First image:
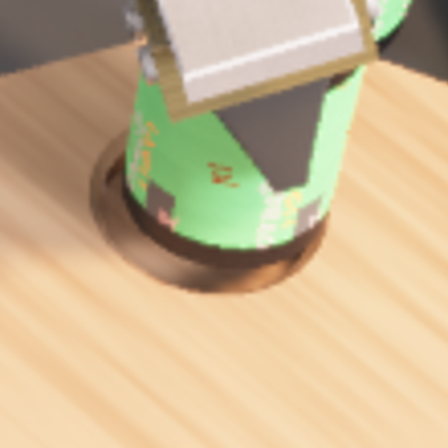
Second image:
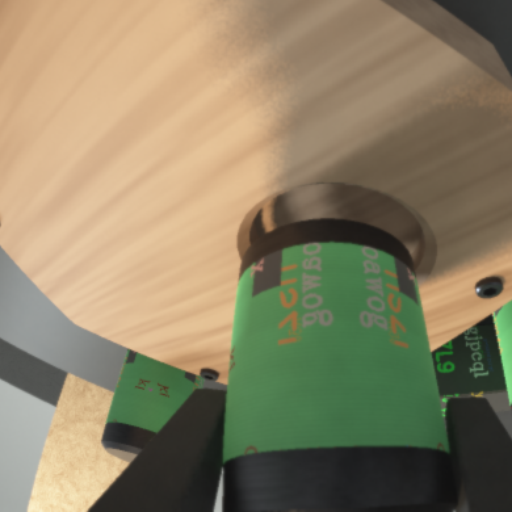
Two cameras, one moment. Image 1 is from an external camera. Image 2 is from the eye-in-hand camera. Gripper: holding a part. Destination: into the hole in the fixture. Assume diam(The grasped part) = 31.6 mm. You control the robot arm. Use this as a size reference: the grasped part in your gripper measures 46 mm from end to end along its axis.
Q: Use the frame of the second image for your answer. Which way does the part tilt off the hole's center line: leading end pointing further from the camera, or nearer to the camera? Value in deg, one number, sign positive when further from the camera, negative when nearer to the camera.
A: -1
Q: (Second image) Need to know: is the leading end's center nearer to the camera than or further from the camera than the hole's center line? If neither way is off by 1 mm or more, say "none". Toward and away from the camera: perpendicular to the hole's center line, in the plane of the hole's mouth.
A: further
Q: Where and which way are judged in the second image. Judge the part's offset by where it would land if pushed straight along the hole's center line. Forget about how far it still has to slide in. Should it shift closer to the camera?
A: Yes
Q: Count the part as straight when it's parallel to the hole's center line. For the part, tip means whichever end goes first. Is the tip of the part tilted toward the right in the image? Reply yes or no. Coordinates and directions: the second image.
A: no
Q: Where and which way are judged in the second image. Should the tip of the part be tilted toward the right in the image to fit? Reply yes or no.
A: yes
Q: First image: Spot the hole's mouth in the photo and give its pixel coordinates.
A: x=208, y=200
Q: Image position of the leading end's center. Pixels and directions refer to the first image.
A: x=222, y=203
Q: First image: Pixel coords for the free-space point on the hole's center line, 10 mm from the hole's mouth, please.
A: x=218, y=159
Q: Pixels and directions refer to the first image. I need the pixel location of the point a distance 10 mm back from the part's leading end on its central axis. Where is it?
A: x=232, y=157
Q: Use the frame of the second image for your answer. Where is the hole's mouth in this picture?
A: x=336, y=257
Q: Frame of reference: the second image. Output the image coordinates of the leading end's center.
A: x=326, y=268
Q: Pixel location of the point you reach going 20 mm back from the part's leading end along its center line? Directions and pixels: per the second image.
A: x=331, y=368
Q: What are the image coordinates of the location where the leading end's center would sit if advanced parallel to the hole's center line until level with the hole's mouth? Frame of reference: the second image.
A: x=327, y=263
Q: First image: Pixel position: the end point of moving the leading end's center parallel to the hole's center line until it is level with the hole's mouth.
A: x=221, y=208
